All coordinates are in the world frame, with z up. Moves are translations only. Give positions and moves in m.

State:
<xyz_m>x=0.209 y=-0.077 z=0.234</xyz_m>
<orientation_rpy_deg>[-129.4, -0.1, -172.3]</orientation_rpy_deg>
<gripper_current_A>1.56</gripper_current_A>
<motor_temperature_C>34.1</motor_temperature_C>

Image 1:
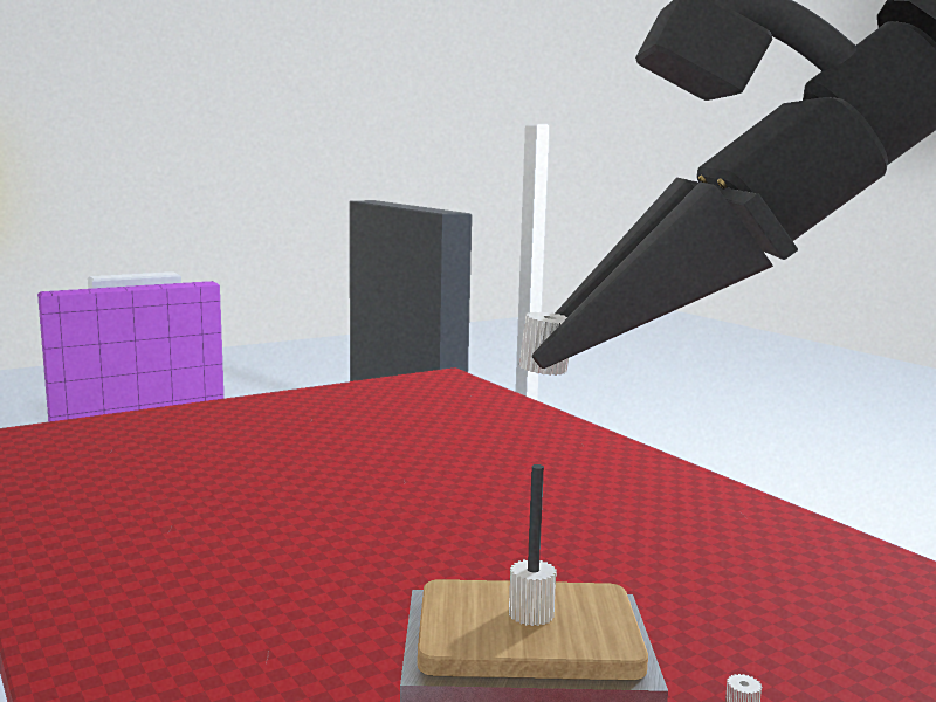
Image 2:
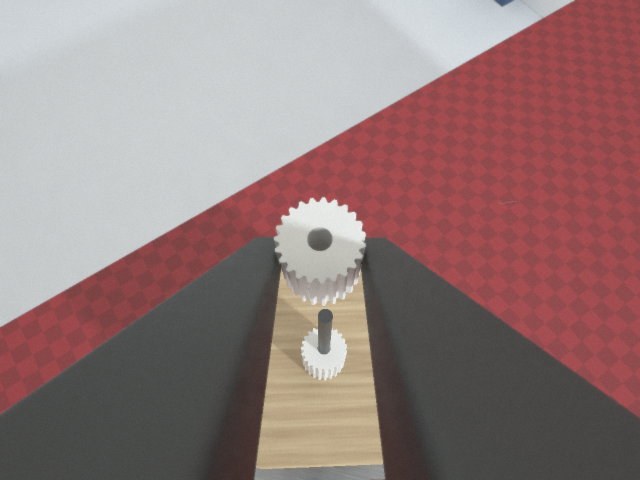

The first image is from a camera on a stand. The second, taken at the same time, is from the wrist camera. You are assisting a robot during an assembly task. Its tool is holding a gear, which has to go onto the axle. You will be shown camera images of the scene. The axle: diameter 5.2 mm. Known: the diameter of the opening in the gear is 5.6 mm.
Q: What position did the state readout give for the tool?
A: x=0.209 y=-0.077 z=0.234

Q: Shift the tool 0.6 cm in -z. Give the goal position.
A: x=0.209 y=-0.077 z=0.228
